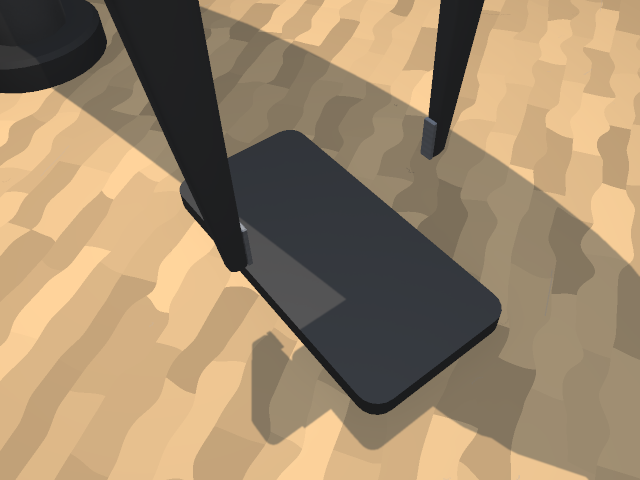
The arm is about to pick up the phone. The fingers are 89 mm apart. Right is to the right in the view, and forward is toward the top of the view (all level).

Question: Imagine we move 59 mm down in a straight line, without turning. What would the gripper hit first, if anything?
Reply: The table
